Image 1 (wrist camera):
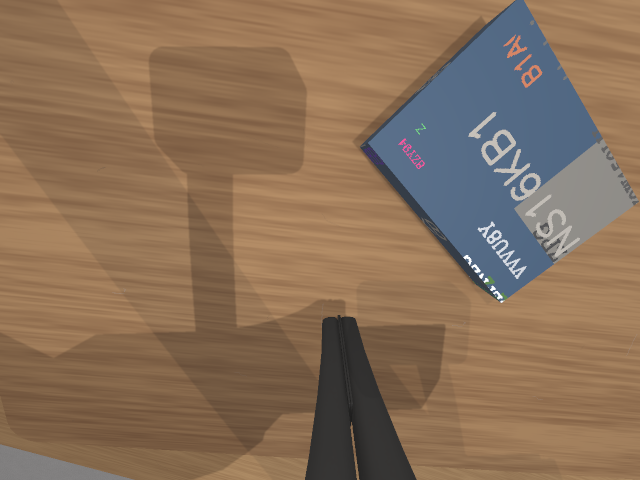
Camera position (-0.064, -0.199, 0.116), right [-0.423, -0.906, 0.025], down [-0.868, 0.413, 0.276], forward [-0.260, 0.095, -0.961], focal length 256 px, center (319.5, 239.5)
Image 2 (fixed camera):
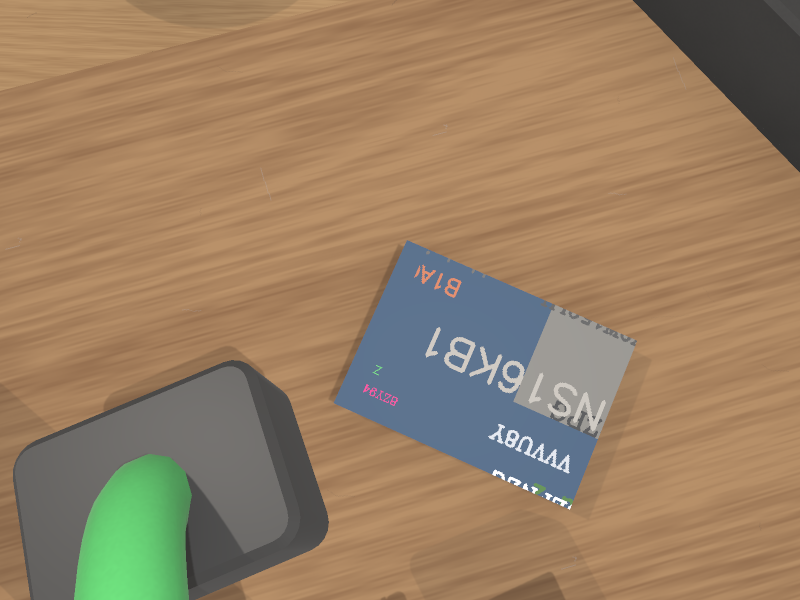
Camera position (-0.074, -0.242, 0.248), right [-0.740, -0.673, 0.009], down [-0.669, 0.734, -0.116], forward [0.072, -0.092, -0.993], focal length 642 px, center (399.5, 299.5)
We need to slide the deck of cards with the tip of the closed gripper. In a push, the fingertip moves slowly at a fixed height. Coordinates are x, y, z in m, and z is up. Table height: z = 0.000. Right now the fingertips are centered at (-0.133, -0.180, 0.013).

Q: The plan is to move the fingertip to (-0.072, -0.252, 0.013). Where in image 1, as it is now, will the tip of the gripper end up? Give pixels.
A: (448, 125)

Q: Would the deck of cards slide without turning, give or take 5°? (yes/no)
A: no
